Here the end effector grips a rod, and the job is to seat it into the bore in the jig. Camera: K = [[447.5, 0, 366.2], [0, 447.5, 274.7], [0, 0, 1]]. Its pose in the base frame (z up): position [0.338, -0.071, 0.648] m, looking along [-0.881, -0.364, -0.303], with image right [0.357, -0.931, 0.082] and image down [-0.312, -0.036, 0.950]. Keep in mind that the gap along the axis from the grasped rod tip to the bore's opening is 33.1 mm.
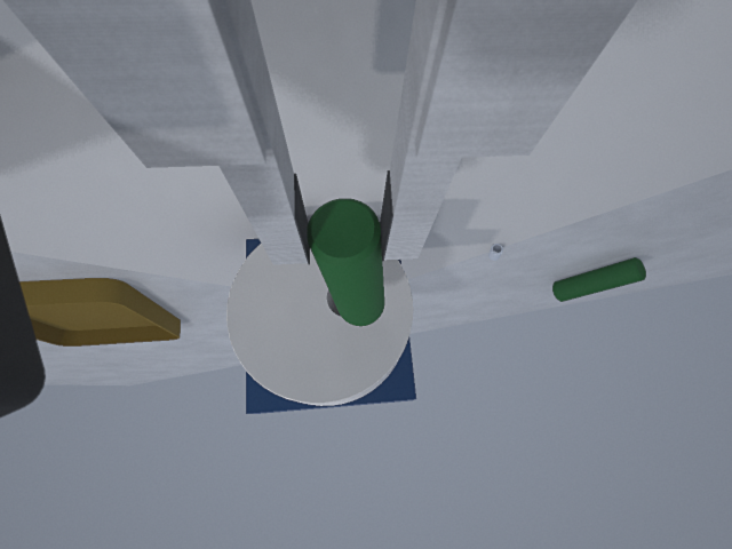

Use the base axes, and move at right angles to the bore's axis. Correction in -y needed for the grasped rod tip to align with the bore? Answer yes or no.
no
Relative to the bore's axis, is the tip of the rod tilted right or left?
right
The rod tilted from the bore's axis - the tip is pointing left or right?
right
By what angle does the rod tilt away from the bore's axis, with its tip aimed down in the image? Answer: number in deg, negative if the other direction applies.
+2
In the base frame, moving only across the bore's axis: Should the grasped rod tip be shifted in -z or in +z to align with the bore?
-z
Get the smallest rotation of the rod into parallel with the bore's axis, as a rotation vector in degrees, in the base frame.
[1, -2, -3]
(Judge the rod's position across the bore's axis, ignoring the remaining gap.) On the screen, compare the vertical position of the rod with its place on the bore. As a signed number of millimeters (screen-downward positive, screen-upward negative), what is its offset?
+12 mm
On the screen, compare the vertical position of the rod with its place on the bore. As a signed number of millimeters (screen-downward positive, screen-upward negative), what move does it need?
-12 mm
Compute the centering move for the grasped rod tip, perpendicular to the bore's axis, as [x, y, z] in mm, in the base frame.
[-2.8, 7.1, -13.0]
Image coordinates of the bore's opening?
x=347, y=297
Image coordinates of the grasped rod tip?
x=361, y=303
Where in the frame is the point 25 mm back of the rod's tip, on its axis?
x=357, y=289
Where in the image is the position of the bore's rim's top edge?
x=347, y=277
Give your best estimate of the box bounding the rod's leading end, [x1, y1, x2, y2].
[341, 285, 380, 323]
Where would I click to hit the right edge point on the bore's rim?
x=368, y=297
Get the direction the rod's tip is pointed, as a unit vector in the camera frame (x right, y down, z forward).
[0.05, 0.33, 0.94]
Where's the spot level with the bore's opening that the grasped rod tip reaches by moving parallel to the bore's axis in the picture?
x=362, y=317
